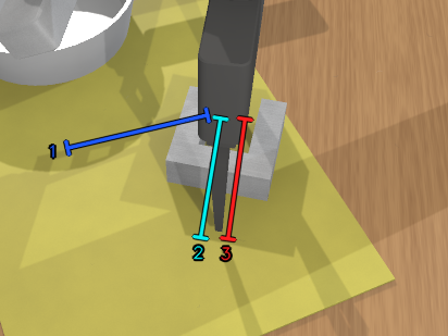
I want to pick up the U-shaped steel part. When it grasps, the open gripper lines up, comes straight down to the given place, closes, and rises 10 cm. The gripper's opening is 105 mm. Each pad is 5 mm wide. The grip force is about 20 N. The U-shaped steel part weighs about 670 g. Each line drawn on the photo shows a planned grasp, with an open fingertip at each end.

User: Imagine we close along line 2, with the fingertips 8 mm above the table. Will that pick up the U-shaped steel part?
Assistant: Yes.
